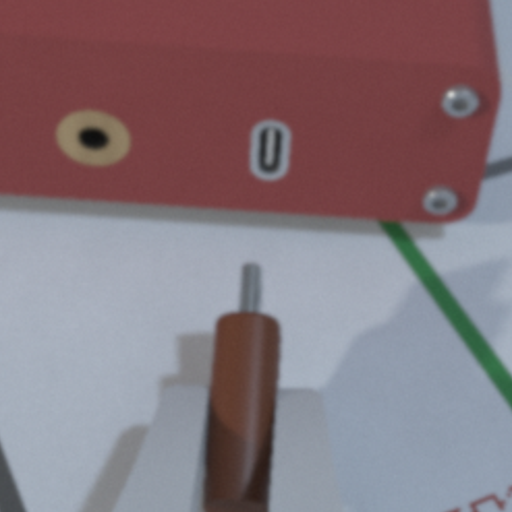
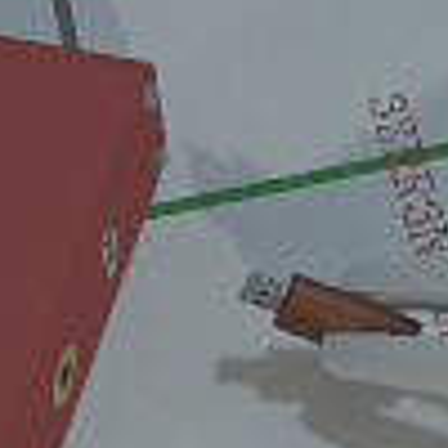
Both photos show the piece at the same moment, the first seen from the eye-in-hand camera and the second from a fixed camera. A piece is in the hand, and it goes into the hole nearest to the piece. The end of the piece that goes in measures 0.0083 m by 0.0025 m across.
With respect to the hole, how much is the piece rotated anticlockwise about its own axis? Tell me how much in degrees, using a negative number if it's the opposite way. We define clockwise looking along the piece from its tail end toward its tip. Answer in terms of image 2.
+3
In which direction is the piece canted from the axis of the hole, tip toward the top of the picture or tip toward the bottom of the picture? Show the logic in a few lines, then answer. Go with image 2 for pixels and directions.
Tip at (244, 284)
20 mm back along its center line: (356, 327)
If it were straight, that would be at (361, 308)
The difference has a component of 20.1 px toward the bottom of the picture
At about 6.09 px/mm, that's 20.1 / 6.09 = 3.3 mm
Its tail end leans asin(3.3 / 20) = 9° that way, so its tip points toward the top of the picture
Answer: up
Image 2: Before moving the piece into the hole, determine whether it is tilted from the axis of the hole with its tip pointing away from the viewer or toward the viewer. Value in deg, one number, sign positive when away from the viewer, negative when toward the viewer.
-16
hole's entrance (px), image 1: (270, 150)
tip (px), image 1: (252, 275)
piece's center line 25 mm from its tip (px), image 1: (239, 471)
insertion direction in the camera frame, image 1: [0.03, -0.70, 0.72]
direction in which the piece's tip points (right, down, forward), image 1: [0.05, -0.89, 0.46]
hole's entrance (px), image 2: (110, 252)
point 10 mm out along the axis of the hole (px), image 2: (167, 263)
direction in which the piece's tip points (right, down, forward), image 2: [-0.93, -0.36, -0.08]
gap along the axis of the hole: 23.6 mm
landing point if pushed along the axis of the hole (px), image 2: (108, 258)
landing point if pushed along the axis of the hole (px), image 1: (261, 149)
